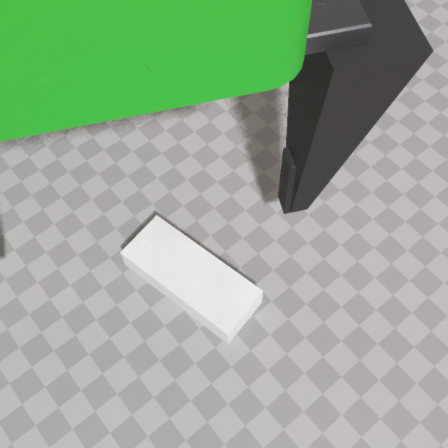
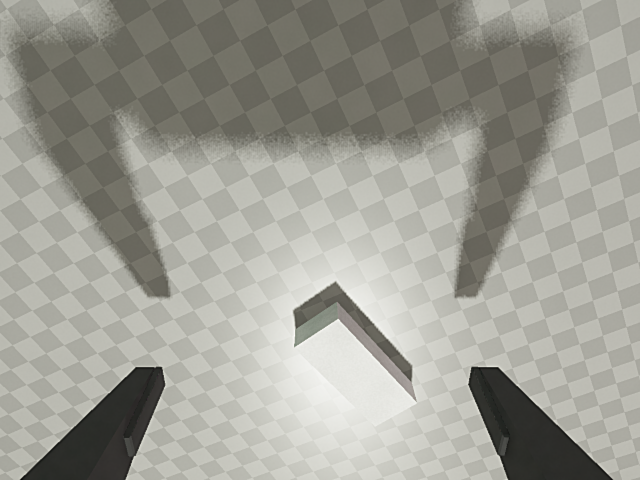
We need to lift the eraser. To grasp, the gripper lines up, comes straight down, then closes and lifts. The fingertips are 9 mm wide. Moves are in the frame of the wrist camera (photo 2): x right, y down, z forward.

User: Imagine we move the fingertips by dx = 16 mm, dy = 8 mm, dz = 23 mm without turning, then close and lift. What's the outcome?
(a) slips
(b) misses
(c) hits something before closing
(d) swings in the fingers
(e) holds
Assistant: e

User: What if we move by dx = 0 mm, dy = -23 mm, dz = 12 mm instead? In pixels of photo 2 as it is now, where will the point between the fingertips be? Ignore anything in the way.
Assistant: (316, 305)

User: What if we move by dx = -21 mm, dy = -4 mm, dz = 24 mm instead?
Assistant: (266, 346)

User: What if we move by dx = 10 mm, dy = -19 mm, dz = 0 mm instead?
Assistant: (346, 320)

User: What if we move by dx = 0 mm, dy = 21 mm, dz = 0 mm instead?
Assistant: (317, 434)

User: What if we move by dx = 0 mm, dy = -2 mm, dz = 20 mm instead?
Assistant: (317, 354)
